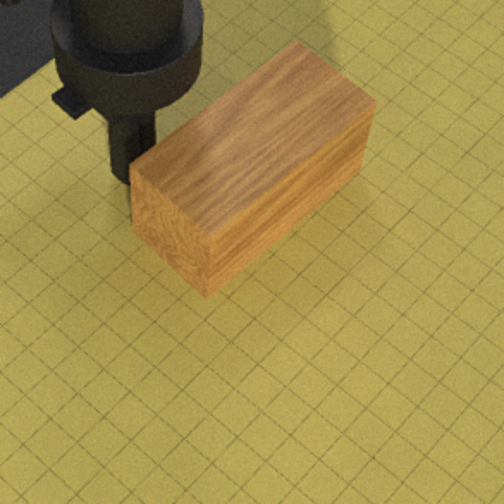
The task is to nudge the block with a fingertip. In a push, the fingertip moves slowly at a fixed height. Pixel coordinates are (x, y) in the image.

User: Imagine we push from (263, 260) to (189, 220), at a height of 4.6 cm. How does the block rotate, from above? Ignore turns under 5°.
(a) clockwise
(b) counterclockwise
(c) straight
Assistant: a
